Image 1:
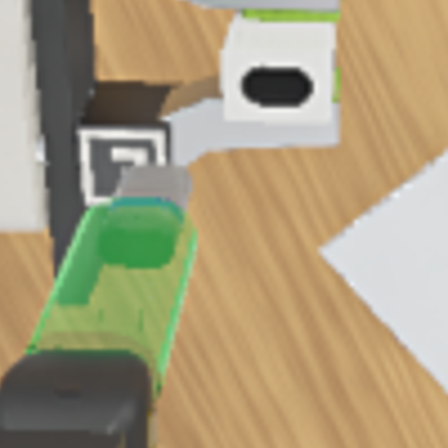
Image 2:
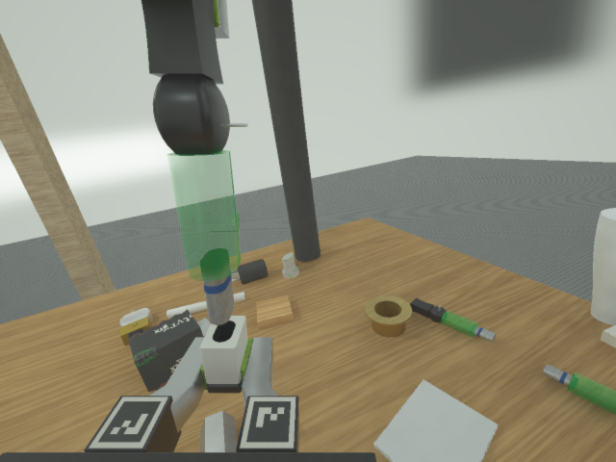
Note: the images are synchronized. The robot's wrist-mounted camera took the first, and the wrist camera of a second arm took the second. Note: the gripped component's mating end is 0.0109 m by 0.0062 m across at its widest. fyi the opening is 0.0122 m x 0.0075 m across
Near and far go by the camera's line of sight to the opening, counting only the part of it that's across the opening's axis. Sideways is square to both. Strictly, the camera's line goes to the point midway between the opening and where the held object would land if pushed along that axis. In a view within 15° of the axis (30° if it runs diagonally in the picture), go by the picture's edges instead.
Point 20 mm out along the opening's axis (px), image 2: (218, 286)
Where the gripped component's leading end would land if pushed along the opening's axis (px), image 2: (229, 365)

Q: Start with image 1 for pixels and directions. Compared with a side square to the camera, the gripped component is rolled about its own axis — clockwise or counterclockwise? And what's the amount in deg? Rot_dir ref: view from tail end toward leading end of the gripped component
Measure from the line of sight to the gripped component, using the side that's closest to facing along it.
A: Counterclockwise, 19 degrees
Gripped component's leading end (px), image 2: (222, 313)
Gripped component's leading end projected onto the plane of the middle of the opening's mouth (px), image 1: (179, 119)
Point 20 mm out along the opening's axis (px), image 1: (265, 142)
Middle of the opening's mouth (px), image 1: (276, 86)

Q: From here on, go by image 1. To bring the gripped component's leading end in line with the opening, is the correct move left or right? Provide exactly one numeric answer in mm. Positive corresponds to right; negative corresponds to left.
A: 14

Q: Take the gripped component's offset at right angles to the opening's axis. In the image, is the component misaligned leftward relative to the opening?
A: Yes
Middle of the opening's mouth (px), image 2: (224, 330)

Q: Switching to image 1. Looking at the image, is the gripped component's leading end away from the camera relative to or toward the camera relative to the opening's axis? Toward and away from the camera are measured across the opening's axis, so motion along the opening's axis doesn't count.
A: Away

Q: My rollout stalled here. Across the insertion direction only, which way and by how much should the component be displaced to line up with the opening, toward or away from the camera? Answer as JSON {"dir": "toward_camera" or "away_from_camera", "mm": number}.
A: {"dir": "toward_camera", "mm": 11}

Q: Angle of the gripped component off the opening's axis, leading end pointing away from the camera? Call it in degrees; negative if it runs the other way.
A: 0
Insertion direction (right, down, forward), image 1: [0.02, -0.39, 0.92]
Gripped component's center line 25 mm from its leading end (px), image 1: (127, 271)
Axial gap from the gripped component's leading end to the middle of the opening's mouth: 21 mm
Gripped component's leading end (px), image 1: (158, 180)
